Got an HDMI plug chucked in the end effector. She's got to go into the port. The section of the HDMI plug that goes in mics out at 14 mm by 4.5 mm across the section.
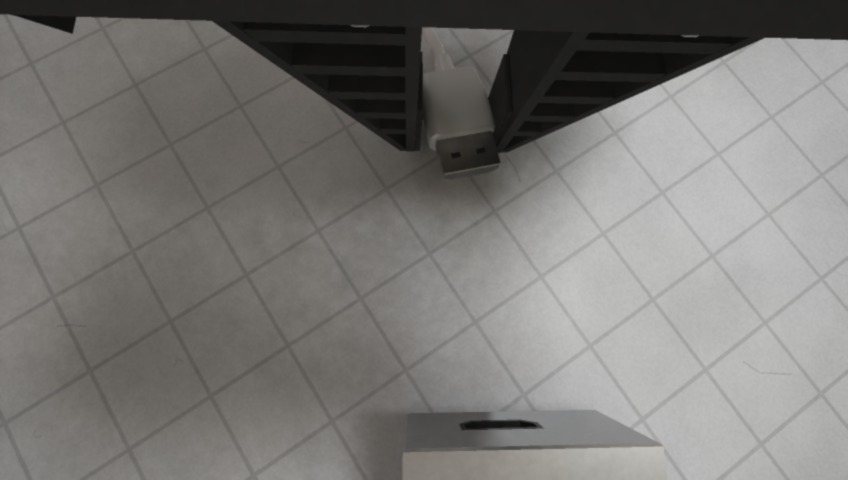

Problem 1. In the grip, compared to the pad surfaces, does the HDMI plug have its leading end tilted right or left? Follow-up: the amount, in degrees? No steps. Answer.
12 degrees right
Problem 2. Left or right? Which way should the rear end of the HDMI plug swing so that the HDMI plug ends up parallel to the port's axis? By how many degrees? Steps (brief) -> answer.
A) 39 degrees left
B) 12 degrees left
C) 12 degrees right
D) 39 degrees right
Leading end at (471, 172)
20 mm back along its center line: (452, 100)
If it were straight, that would be at (468, 97)
The difference has a component of 16.2 px left
At about 3.98 px/mm, that's 16.2 / 3.98 = 4.1 mm
Its rear end leans asin(4.1 / 20) = 12° that way, so its leading end points right
=> C
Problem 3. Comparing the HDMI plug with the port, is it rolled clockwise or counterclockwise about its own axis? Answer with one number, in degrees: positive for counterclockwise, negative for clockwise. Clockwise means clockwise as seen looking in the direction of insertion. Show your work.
Across its leading end, its midline runs from (443, 178) to (498, 167)
Matched to the port, that would run from (443, 178) to (499, 167)
So it's rolled about 1° counterclockwise
=> 1
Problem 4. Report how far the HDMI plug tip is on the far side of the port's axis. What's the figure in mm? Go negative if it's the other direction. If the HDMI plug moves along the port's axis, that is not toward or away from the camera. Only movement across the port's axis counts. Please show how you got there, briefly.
Leading end at (471, 172), port at (499, 424)
Gap along the axis ≈ 56.2 mm
Pushed straight in, it lands at (479, 421)
Its miss has a component of 3.0 px farther from the camera
Scale that way ≈ 1.25 px/mm
Offset = 3.0 / 1.25 = 2.4 mm
=> 2.4
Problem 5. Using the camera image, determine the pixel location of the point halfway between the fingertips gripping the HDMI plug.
(453, 127)
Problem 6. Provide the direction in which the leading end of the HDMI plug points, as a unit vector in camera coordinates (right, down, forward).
[0.21, 0.95, -0.21]
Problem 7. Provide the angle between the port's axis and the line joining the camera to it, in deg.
76
